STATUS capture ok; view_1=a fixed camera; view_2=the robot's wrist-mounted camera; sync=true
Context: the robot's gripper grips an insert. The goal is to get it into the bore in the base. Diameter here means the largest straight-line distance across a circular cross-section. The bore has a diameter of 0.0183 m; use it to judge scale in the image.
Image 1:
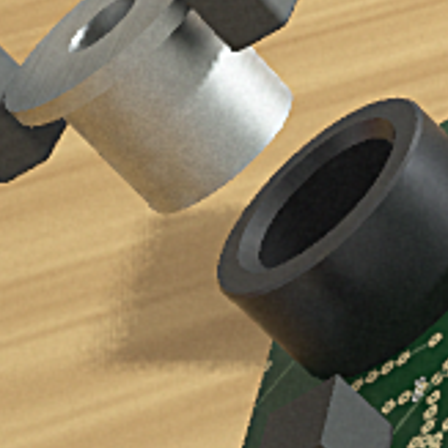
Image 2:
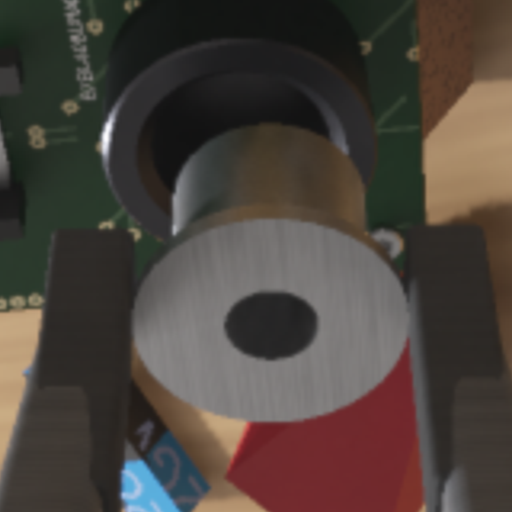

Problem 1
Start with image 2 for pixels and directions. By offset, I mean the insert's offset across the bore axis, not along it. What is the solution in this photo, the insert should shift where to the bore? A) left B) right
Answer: A
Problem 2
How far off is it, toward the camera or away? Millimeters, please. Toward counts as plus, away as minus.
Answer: +2.6 mm
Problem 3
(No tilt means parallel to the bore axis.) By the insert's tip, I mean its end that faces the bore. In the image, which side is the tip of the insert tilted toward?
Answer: Right
